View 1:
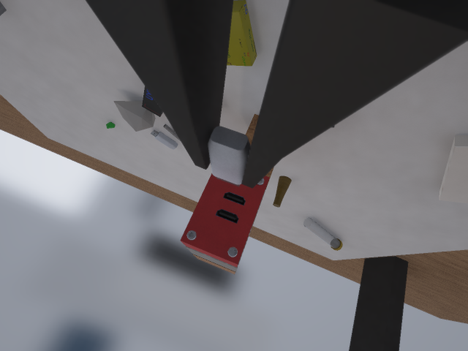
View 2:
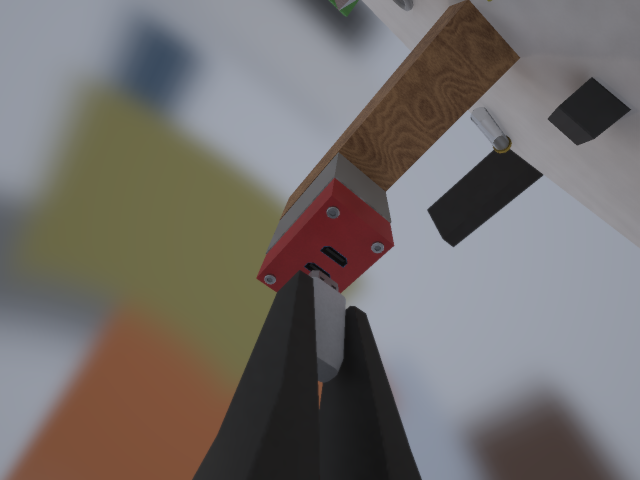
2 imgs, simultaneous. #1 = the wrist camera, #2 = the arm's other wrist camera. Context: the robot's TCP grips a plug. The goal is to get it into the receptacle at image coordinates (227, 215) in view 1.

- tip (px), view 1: (229, 179)
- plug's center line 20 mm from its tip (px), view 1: (229, 164)
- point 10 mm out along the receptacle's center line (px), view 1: (227, 211)
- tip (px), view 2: (325, 279)
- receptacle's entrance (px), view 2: (318, 271)
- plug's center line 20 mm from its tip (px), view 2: (320, 312)
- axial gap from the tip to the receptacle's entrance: 25.1 mm
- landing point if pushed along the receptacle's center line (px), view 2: (329, 248)
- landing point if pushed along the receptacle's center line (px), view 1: (229, 194)
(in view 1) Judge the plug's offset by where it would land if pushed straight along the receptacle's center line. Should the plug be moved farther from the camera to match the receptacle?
No
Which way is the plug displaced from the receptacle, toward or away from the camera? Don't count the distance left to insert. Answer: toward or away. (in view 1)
away
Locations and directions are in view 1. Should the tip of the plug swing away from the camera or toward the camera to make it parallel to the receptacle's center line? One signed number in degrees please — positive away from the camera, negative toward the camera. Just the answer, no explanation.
0
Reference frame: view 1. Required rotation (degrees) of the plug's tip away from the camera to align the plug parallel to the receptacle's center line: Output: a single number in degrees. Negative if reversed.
0
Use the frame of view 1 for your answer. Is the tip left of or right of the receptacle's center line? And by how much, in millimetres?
1.0 mm right
